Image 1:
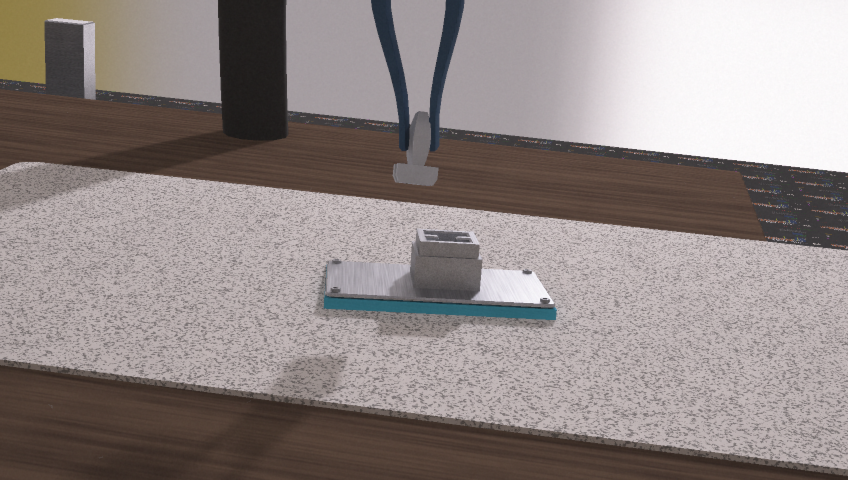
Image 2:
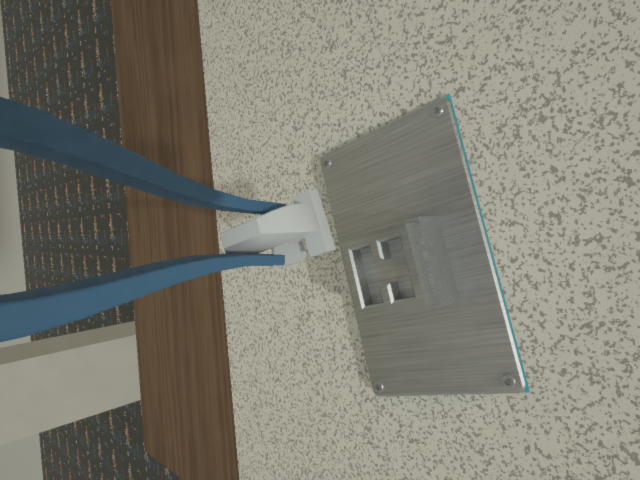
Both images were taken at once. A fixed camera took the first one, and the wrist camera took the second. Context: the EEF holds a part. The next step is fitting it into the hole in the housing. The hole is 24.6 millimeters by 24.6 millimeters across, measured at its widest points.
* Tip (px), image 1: (413,183)
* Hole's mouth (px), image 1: (447,236)
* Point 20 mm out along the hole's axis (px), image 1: (450,201)
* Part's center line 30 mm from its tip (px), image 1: (419,130)
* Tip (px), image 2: (306,229)
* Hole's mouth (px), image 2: (380,272)
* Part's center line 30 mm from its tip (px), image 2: (258,232)
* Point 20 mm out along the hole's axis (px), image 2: (351,278)
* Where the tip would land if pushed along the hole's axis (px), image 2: (353,226)
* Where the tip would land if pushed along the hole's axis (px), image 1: (410,237)
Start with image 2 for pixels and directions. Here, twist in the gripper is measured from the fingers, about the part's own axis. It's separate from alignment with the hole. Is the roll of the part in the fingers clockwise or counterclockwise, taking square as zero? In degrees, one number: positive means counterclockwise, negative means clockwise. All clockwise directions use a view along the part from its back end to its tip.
19
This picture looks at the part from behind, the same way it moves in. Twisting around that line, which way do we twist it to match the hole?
Clockwise.
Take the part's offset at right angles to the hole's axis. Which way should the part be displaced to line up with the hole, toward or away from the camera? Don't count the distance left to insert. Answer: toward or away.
toward
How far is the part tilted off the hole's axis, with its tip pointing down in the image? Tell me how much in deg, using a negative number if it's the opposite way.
-1
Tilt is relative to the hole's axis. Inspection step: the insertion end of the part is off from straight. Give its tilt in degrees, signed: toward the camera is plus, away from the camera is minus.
-11°
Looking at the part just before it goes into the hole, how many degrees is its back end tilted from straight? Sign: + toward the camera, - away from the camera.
+11°
